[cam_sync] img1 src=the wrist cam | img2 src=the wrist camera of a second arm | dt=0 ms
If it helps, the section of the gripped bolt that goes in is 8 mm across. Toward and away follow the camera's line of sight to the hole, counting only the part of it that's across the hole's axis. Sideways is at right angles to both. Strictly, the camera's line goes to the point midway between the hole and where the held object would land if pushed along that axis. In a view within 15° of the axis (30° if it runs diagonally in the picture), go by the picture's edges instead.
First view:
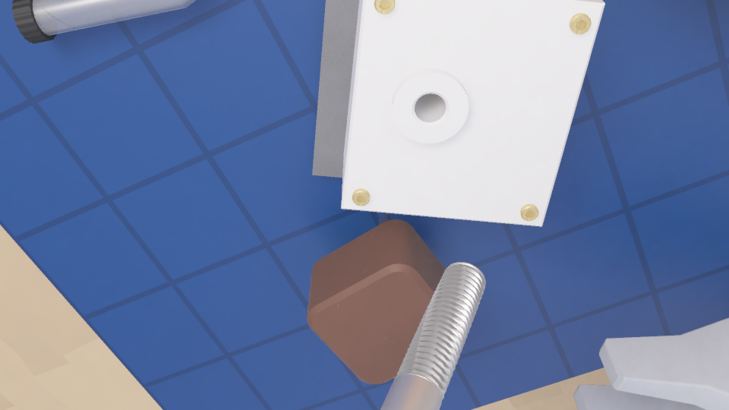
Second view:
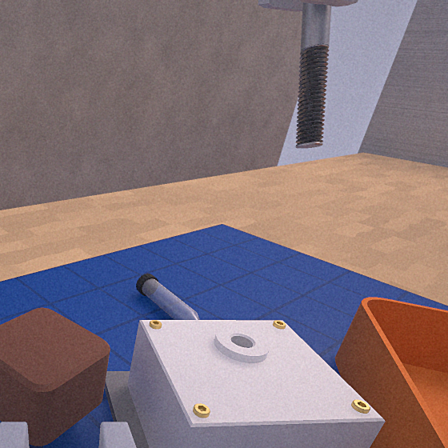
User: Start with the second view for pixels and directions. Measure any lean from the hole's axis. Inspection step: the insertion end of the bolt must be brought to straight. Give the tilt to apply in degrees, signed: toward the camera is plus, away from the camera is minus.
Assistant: -15°
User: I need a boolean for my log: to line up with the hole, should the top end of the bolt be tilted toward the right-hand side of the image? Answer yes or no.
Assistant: yes
